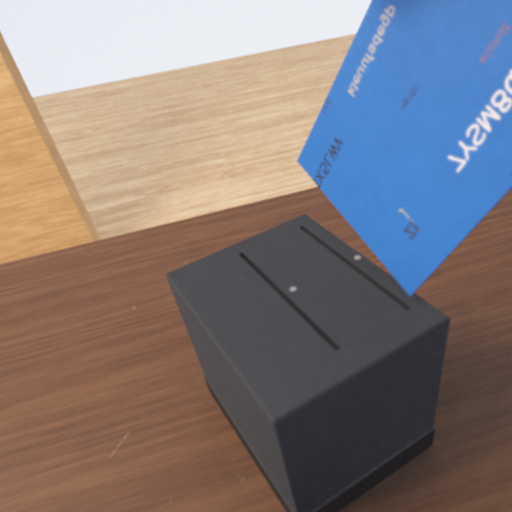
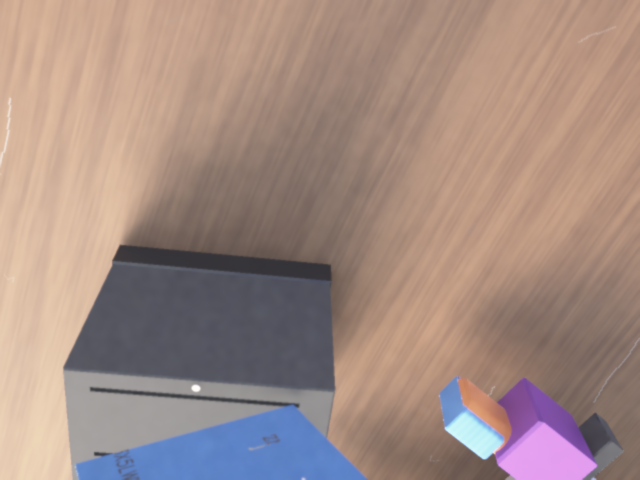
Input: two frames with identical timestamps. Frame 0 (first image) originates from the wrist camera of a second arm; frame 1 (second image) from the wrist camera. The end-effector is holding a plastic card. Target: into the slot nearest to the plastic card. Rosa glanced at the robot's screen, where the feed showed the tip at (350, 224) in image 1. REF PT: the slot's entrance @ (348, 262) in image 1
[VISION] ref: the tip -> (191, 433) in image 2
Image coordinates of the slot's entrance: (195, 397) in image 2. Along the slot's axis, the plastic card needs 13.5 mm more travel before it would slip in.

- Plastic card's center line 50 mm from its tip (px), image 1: (463, 52)
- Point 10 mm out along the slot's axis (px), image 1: (347, 235)
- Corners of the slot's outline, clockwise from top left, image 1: (300, 228), (303, 226), (409, 306), (405, 308)
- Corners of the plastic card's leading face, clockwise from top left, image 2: (81, 461), (287, 405), (288, 408), (82, 465)
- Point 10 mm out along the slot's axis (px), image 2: (189, 425)
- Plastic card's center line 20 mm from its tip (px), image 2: (215, 473)
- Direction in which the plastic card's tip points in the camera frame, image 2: [-0.43, -0.18, 0.89]
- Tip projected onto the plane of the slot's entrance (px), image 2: (199, 395)
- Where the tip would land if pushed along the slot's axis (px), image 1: (352, 262)

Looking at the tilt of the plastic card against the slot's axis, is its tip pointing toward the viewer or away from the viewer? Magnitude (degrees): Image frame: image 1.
Away, 8 degrees

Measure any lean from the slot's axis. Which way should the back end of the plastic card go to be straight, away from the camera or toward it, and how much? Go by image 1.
Away from the camera, 8 degrees.

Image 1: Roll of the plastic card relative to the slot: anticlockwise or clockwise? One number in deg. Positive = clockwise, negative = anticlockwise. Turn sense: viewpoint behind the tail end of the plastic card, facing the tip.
-6

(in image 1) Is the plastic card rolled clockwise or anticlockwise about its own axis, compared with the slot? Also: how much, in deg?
Anticlockwise, 6 degrees

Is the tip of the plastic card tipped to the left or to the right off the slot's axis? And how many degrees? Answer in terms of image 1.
Left, 29 degrees

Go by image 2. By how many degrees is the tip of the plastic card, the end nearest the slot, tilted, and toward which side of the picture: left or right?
20° to the left
